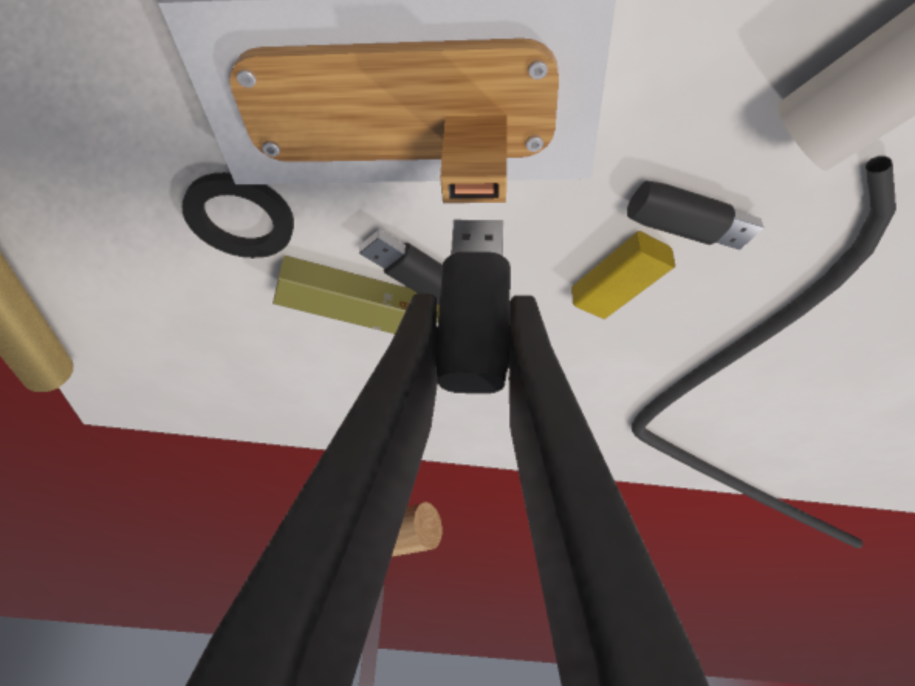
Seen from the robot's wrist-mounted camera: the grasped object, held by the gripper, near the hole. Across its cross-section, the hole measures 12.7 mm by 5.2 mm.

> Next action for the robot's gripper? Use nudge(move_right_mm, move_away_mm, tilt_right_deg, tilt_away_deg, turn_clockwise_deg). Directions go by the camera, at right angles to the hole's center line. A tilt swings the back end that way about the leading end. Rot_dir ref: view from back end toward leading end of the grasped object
nudge(-1.5, 0.0, 0, -3, -1)
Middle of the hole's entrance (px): [473, 191]
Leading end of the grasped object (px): [478, 225]
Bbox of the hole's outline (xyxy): [447, 182, 499, 199]
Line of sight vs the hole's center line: 42 deg
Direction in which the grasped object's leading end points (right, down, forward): [0.06, -0.84, 0.54]
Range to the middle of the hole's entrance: 17.0 cm
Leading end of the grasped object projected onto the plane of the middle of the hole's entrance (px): [479, 191]
